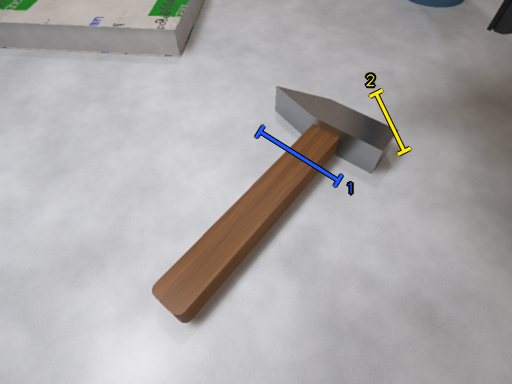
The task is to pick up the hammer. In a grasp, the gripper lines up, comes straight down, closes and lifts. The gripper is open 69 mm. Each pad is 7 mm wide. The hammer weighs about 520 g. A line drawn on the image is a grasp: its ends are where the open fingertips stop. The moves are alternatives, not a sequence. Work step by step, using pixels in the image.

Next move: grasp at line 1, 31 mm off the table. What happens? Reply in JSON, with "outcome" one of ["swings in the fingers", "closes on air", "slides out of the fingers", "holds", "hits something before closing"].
Open fingertips: (259, 131) and (338, 180)
Way in: clear.
Between the pads: nothing. They close 10 mm short of it.
Answer: {"outcome": "closes on air"}

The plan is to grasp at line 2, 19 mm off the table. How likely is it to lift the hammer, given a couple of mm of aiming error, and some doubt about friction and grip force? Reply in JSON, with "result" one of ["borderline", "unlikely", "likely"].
Open fingertips: (376, 93) and (404, 151)
Way in: clear.
The fingers overlap it by 8 mm from their tips.
They only catch its edge, so the first finger pushes it aside.
Answer: {"result": "unlikely"}
